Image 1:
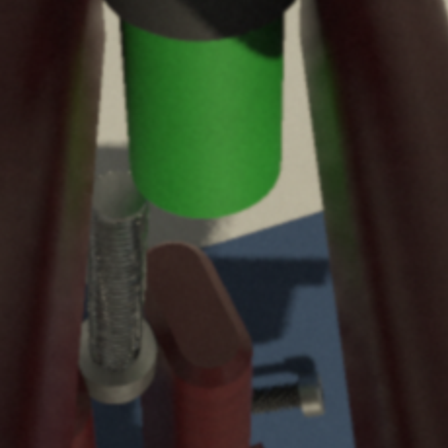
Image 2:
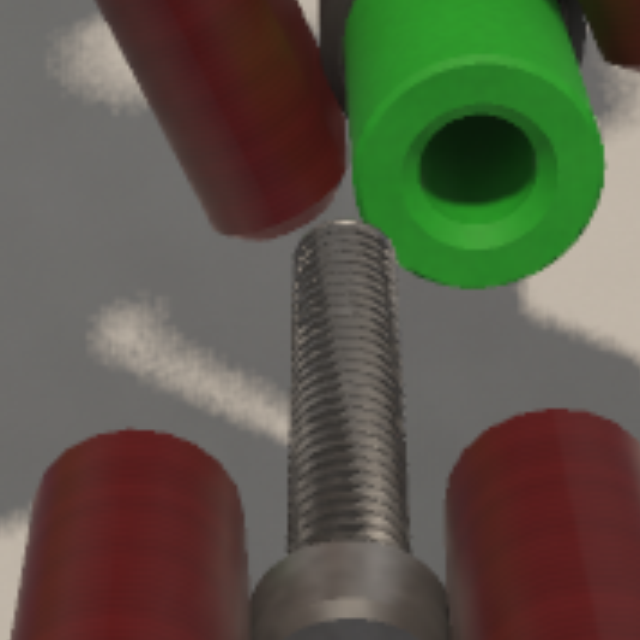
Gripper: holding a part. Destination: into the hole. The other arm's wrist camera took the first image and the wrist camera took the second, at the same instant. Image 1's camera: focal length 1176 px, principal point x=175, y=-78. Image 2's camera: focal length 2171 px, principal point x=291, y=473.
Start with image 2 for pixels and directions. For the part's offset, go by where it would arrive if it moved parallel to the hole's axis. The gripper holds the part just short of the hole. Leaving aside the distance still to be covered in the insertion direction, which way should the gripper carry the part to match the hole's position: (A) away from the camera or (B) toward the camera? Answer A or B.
B
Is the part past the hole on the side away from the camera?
Yes
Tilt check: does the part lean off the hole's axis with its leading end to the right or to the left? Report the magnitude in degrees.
2° right
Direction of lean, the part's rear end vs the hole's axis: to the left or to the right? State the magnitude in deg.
2° left
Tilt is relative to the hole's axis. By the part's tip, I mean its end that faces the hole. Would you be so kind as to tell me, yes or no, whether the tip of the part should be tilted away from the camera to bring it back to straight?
Yes
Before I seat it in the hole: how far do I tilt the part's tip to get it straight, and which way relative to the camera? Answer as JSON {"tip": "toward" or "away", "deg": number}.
{"tip": "away", "deg": 9}
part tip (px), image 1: x=118, y=194
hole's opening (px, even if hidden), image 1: x=205, y=163
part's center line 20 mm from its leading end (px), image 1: x=115, y=306
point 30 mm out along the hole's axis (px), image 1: x=210, y=364
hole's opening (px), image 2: x=479, y=177
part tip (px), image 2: x=344, y=260
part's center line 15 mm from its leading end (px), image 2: x=347, y=431
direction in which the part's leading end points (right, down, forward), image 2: [0.01, -0.65, 0.76]
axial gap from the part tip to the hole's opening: 4 mm
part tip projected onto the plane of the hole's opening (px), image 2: x=343, y=232
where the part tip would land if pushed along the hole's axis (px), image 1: x=116, y=166
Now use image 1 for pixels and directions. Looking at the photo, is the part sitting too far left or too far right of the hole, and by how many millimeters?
Too far left, 8 mm
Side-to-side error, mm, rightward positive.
-8 mm
